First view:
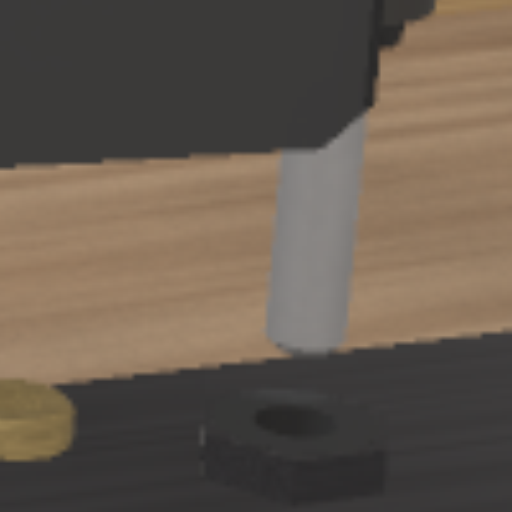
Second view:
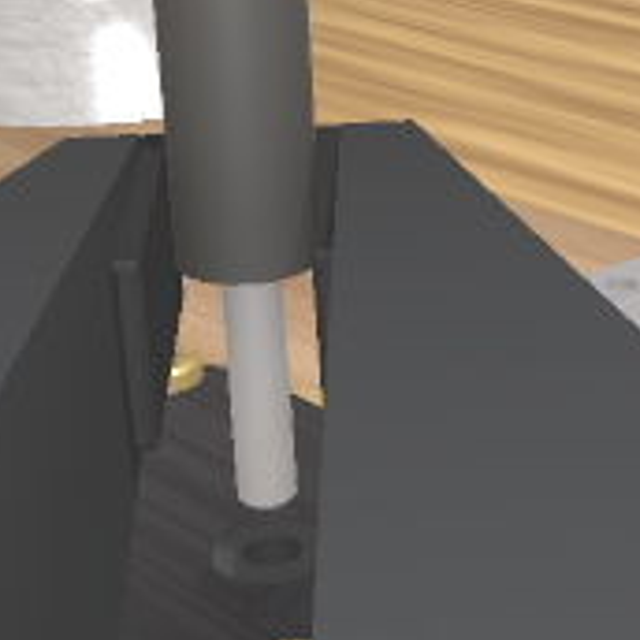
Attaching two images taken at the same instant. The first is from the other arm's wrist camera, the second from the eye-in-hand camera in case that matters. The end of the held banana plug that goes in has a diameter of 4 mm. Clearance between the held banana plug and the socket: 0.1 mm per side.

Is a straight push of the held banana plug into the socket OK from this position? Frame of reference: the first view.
Yes. It's lined up and straight, so guide it straight in.
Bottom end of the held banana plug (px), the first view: (304, 346)
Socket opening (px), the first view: (295, 422)
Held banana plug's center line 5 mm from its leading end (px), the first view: (313, 250)
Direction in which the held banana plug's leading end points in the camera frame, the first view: [-0.07, 0.97, 0.22]
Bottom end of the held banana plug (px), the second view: (268, 500)
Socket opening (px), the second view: (272, 551)
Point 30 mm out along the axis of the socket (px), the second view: (237, 144)
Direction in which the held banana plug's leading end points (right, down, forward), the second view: [0.00, 0.94, 0.35]
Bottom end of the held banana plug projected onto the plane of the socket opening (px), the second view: (272, 550)
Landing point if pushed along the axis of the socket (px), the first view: (297, 422)
